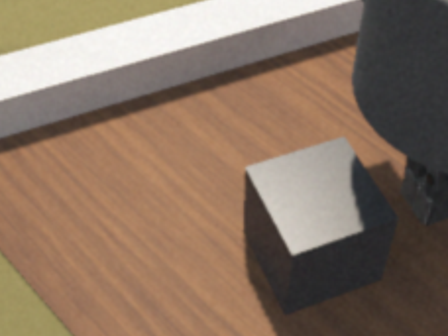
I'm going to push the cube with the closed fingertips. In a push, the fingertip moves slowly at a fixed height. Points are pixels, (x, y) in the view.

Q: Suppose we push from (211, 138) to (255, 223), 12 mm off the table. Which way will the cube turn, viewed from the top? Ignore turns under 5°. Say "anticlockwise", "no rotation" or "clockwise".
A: anticlockwise
